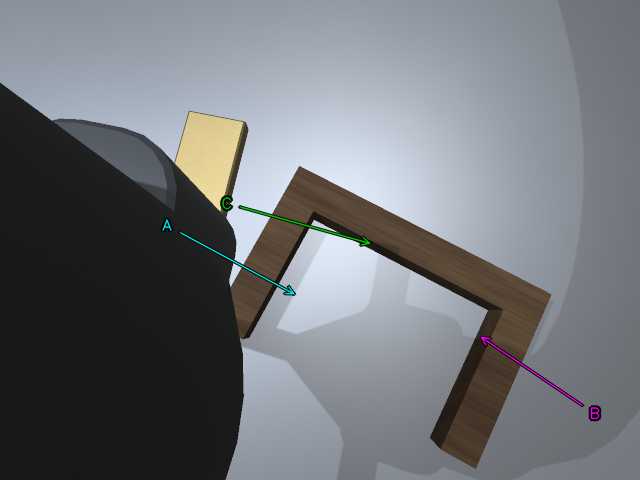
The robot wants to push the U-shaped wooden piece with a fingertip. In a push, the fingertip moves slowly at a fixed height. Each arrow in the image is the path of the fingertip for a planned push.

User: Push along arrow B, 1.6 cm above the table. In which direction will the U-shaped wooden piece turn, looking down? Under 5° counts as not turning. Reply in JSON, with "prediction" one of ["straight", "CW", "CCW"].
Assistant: {"prediction": "straight"}
